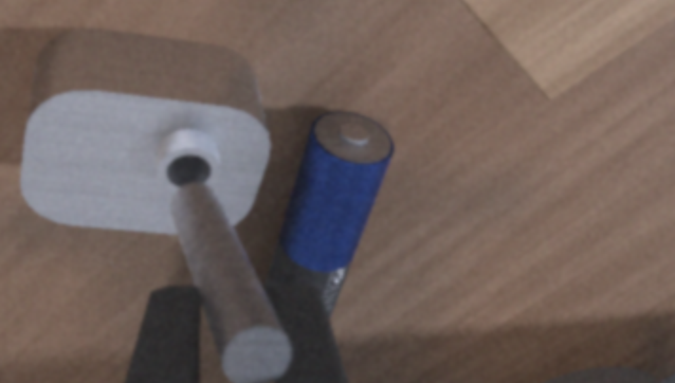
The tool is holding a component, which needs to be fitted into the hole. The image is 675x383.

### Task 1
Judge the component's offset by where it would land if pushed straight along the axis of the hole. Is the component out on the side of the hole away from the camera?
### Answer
No
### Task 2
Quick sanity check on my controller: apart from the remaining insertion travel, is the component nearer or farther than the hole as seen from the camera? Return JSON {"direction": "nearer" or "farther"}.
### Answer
{"direction": "nearer"}
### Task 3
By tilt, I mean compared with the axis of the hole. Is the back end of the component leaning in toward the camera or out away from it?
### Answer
toward
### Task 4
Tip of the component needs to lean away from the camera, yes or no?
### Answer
No
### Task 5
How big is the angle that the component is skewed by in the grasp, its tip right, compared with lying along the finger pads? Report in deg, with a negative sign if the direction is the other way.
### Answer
-13
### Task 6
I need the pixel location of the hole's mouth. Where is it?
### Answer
[188, 171]
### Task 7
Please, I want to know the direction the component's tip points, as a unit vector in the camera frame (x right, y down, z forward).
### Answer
[-0.21, -0.31, 0.93]
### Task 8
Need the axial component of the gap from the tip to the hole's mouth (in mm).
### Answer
23 mm
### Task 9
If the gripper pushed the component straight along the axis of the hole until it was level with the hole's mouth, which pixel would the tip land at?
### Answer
[186, 115]
